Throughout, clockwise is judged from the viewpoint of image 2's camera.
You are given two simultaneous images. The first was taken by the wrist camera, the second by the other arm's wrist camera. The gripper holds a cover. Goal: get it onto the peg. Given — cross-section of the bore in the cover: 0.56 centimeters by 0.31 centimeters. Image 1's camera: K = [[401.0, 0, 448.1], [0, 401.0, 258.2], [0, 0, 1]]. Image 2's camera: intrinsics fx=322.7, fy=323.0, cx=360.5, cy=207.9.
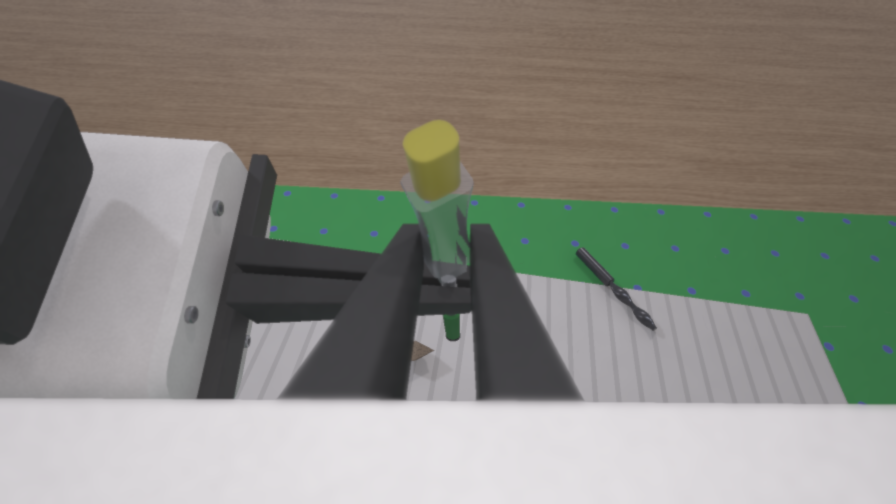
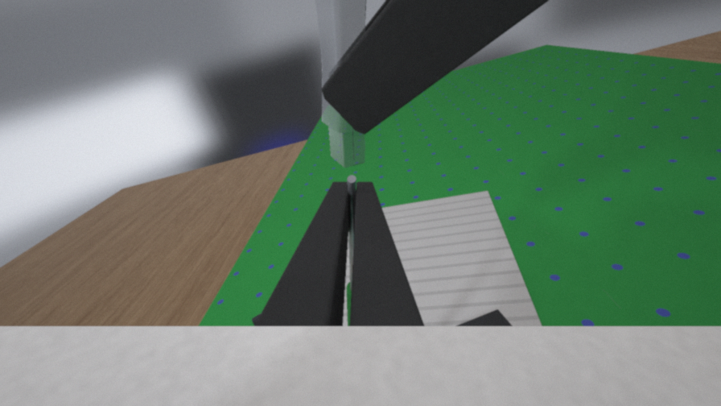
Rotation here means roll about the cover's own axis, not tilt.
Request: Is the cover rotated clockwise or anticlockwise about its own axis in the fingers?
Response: Anticlockwise
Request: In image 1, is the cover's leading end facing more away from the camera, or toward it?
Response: Away
